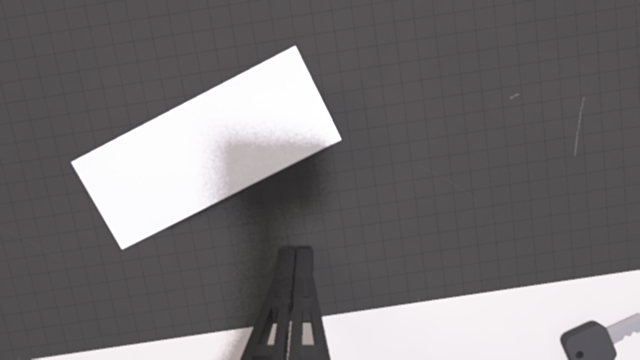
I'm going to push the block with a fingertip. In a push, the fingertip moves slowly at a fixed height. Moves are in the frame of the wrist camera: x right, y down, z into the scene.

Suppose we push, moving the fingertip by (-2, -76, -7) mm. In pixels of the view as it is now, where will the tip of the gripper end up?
(289, 82)

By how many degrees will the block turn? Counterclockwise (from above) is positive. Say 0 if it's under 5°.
40

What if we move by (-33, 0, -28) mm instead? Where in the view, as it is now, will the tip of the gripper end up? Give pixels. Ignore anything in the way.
(199, 274)

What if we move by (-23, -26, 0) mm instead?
(245, 198)

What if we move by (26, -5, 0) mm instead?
(353, 244)

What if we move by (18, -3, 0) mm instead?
(335, 247)
